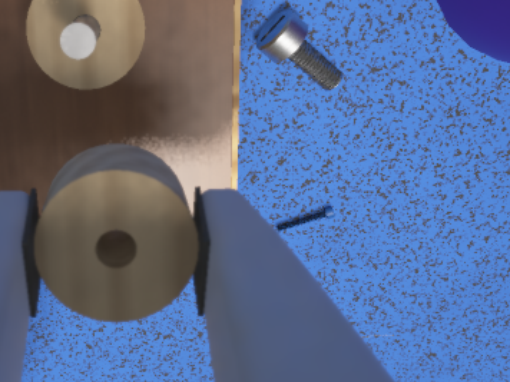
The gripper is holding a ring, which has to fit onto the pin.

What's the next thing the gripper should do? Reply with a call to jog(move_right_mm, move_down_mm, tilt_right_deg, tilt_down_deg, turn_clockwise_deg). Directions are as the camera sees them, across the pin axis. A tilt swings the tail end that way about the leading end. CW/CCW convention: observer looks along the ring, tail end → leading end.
jog(-7.6, -34.4, 0, 0, 0)

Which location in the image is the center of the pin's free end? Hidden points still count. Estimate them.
[77, 41]

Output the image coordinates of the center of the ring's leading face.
[116, 212]

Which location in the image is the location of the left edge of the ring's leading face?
[45, 211]

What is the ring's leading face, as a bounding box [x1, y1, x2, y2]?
[45, 143, 186, 276]

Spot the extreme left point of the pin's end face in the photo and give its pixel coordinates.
[60, 41]

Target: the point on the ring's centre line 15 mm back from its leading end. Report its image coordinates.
[116, 238]

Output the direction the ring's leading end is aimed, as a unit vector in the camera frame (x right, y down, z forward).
[0.01, -0.30, 0.95]

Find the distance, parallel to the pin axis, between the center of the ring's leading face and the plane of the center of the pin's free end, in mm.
Can't tell exactly from nearly end-on: roughly 0 to 13 mm. A look from the side would settle it.

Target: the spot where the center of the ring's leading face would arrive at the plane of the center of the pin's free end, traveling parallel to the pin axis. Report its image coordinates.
[116, 206]

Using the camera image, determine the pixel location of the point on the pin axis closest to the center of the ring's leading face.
[76, 42]

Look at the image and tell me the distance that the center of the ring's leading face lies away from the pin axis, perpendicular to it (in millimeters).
35
